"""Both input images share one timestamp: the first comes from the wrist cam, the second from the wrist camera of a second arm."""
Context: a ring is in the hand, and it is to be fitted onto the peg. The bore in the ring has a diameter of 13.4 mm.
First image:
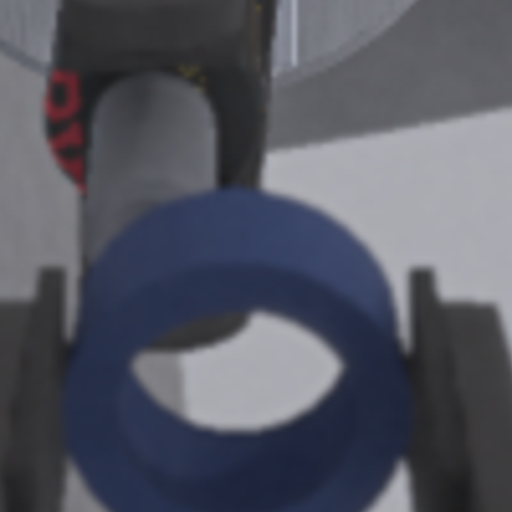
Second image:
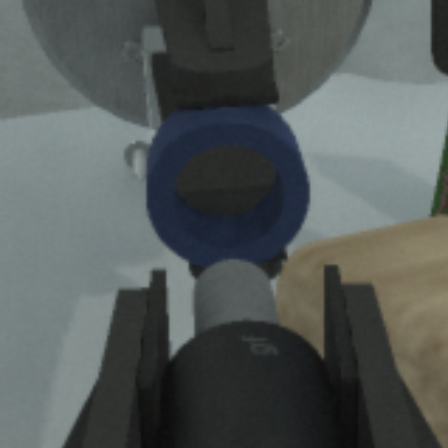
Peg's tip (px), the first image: (148, 246)
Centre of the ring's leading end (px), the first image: (236, 332)
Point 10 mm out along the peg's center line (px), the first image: (145, 322)
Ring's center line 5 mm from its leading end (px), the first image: (236, 376)
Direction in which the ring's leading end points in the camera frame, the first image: [0.02, -0.37, 0.93]
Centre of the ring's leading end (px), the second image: (228, 197)
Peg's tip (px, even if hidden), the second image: (232, 290)
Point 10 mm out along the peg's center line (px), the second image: (226, 248)
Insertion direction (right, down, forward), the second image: [0.05, 0.35, -0.93]
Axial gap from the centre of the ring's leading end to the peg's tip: 12.4 mm
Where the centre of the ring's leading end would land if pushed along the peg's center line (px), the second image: (235, 245)
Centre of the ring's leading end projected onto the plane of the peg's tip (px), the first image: (233, 236)
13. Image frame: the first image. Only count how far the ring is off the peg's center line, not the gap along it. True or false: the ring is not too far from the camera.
True
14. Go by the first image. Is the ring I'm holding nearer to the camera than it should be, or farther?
It's nearer than it should be.
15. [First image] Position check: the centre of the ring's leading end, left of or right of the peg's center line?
Right
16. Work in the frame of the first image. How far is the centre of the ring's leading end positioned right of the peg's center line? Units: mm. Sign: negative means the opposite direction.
5.5
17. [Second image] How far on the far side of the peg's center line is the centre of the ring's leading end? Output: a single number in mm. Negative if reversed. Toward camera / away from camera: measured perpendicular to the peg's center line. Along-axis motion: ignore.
-5.5
